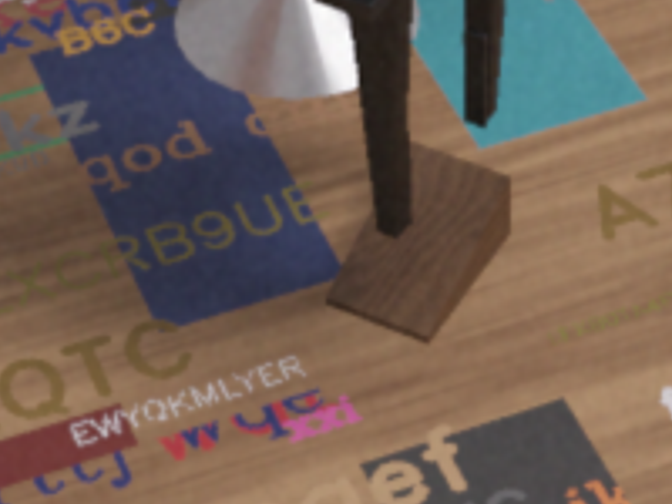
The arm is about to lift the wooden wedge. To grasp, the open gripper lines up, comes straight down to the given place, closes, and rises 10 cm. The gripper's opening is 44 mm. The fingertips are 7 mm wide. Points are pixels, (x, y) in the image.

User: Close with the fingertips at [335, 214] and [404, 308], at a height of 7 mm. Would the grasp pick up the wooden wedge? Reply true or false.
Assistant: false
